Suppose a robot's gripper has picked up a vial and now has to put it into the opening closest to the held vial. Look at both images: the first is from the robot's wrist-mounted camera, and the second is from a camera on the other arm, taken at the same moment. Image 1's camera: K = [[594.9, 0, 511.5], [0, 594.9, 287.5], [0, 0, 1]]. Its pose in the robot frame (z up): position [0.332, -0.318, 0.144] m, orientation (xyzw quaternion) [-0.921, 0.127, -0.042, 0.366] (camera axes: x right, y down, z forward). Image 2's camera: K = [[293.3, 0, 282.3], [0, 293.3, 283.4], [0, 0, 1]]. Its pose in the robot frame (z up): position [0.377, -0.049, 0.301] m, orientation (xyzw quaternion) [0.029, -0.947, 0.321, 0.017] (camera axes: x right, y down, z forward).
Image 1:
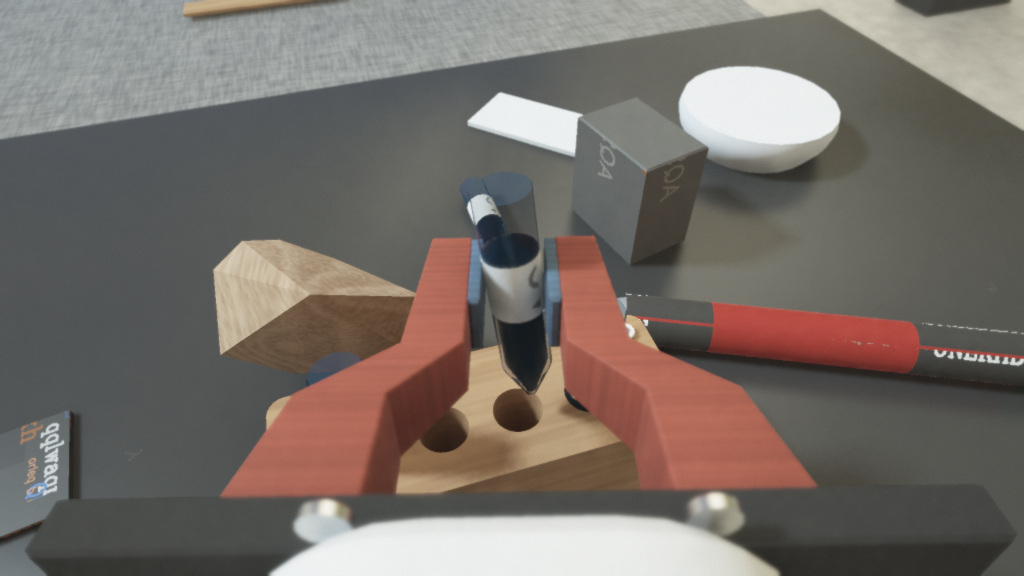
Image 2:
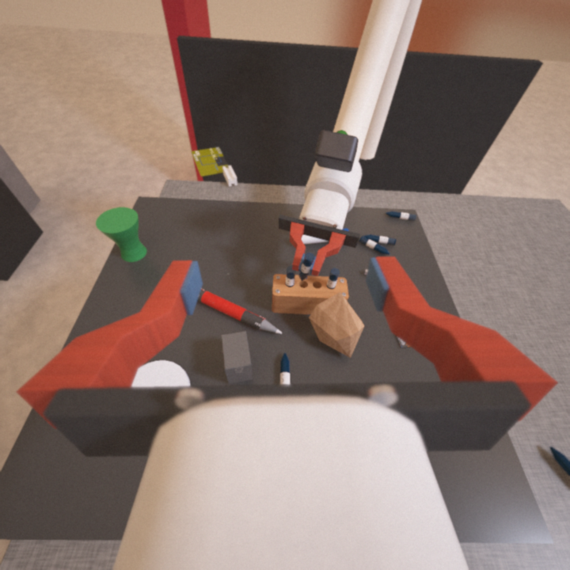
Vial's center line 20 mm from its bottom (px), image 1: [520, 317]
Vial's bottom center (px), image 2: [301, 280]
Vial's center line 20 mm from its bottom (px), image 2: [305, 270]
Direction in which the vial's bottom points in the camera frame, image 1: [0.12, 0.76, 0.64]
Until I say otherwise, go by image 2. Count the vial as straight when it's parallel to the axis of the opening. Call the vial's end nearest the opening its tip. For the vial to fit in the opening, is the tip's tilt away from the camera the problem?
Yes
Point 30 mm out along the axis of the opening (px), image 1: [516, 315]
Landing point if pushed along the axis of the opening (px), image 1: [531, 408]
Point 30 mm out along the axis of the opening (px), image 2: [306, 267]
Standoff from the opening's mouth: 0.0069 m
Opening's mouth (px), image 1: [517, 409]
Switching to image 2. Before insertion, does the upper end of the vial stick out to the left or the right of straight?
right
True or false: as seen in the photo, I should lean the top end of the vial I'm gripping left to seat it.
True
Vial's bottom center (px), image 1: [531, 390]
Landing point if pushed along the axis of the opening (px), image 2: [301, 283]
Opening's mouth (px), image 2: [303, 284]
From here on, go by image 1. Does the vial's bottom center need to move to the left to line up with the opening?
Yes
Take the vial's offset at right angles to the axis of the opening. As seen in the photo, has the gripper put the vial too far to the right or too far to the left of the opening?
It has put it too far to the right.
